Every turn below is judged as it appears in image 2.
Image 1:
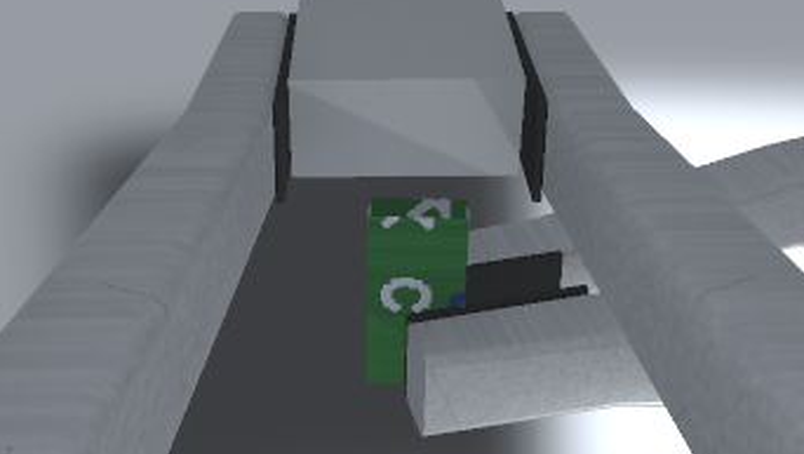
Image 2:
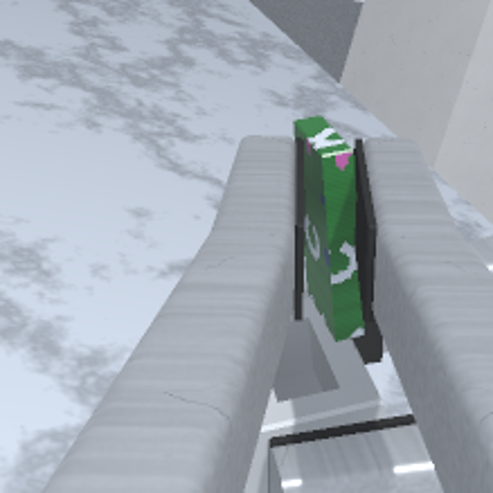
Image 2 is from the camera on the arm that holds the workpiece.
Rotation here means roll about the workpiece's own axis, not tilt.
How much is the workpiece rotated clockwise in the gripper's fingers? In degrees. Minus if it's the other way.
-17.1
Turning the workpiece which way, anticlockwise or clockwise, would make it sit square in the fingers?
Clockwise
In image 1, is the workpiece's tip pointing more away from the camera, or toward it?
Toward
